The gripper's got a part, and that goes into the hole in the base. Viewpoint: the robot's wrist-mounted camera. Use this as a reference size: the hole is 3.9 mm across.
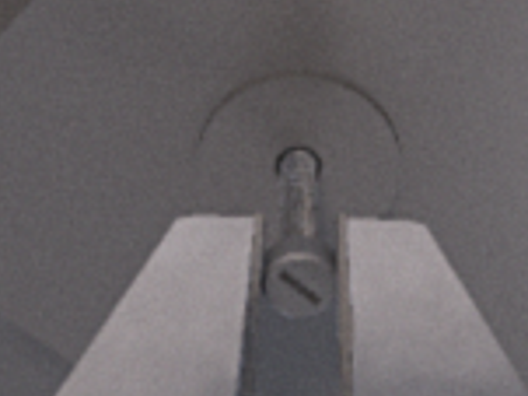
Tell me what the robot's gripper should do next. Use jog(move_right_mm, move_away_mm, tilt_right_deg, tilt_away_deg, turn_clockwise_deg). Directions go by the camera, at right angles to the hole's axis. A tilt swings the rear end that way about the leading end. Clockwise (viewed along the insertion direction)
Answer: jog(0.0, 0.5, -1, 1, 0)
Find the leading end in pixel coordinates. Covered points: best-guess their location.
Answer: (299, 164)
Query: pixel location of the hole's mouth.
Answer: (298, 168)
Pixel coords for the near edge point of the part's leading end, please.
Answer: (299, 149)
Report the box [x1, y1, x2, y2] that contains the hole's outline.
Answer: [275, 148, 321, 188]
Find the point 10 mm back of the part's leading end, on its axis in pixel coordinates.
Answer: (299, 228)
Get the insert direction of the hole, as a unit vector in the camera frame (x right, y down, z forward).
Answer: [0.00, -0.50, 0.87]
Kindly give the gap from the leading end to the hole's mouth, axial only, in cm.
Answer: 0.02 cm
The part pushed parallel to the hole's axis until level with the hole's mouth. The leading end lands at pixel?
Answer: (299, 163)
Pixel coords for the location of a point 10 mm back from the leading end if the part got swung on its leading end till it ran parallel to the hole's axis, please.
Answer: (297, 230)
